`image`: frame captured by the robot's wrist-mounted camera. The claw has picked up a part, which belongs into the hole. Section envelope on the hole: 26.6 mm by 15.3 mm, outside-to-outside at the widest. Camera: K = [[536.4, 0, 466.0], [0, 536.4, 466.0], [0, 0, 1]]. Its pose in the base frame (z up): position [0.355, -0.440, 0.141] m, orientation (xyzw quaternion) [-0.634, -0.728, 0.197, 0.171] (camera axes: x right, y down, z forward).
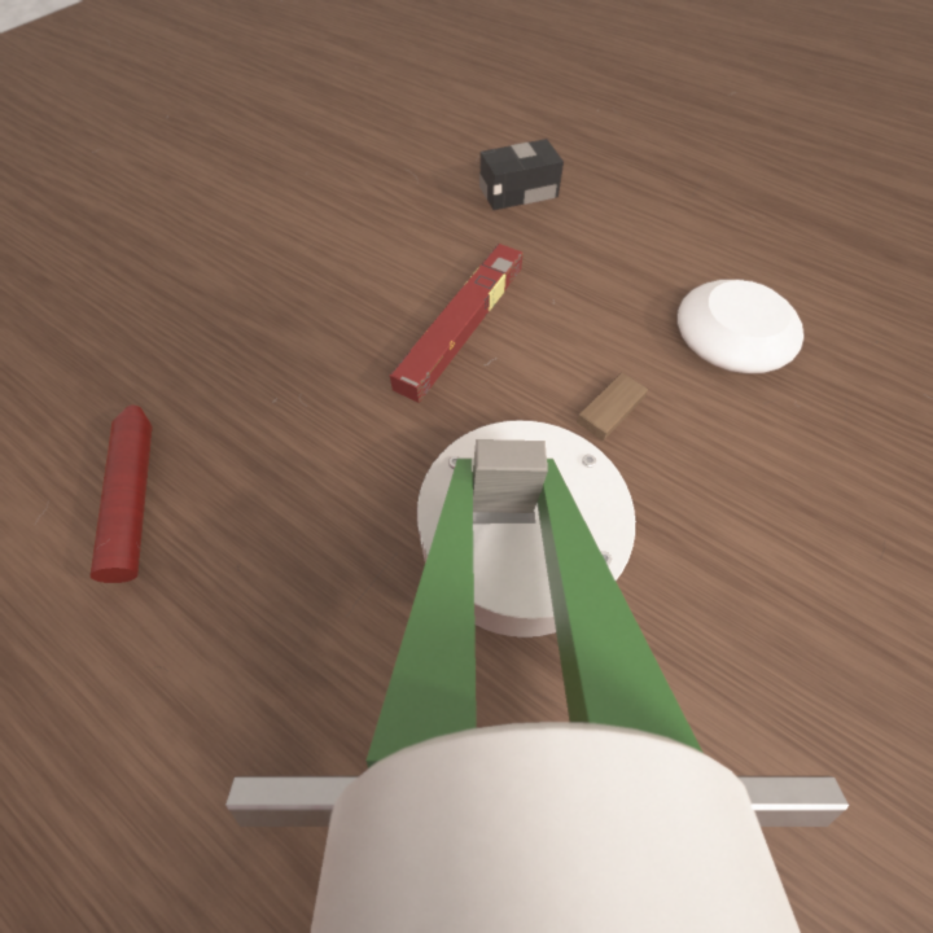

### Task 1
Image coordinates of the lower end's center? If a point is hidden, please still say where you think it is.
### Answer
[501, 499]
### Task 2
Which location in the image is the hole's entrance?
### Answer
[499, 505]
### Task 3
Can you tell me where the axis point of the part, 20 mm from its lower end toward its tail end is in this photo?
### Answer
[507, 473]
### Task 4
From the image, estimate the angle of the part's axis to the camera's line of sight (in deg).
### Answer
27
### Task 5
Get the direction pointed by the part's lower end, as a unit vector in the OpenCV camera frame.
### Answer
[-0.04, 0.50, 0.86]
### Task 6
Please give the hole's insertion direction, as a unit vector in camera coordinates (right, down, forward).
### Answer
[0.00, 0.50, 0.86]
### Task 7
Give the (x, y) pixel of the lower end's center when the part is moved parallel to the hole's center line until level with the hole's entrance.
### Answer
[500, 508]
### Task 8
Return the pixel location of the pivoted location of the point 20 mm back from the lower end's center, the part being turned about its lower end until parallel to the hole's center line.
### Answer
[505, 473]
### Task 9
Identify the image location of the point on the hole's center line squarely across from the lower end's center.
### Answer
[500, 496]
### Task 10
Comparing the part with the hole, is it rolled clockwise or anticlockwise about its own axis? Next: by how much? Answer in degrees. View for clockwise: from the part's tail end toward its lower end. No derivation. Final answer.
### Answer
1 deg clockwise
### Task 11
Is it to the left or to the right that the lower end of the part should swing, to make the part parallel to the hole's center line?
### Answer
Right
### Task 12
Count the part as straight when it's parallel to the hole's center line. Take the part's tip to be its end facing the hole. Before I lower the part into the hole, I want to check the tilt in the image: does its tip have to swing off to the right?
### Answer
Yes
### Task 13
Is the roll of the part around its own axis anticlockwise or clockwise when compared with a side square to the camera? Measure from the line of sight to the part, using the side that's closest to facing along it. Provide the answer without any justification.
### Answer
Anticlockwise
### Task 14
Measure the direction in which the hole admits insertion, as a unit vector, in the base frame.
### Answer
[0.00, 0.00, -1.00]
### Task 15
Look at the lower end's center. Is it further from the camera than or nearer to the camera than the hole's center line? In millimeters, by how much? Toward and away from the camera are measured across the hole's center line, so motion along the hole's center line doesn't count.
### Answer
1.4 mm nearer
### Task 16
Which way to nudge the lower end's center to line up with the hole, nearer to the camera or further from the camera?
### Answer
Further
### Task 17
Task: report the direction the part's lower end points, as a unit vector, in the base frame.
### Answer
[0.00, -0.04, -1.00]
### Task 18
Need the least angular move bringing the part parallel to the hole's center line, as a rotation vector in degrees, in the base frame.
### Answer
[2, 0, 0]
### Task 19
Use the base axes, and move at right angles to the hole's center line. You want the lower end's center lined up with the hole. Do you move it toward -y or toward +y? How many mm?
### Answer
0.5 mm -y
